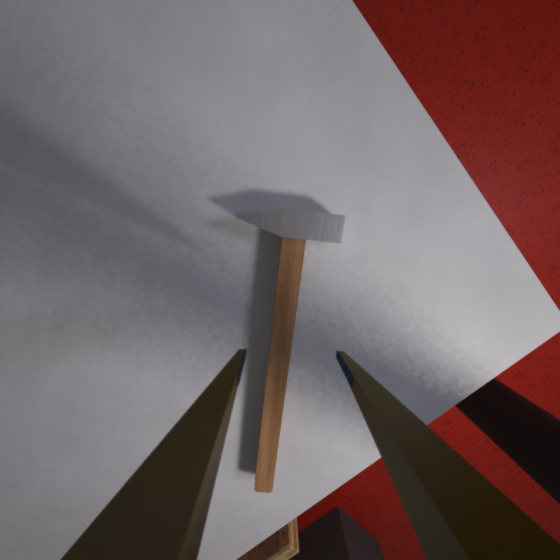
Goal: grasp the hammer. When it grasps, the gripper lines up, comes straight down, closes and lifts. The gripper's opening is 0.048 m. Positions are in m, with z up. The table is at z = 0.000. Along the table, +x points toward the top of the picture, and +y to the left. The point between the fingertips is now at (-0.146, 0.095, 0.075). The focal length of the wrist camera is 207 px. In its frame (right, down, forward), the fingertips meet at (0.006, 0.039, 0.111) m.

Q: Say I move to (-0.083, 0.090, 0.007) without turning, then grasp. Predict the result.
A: A finger hits the hammer on the way in.
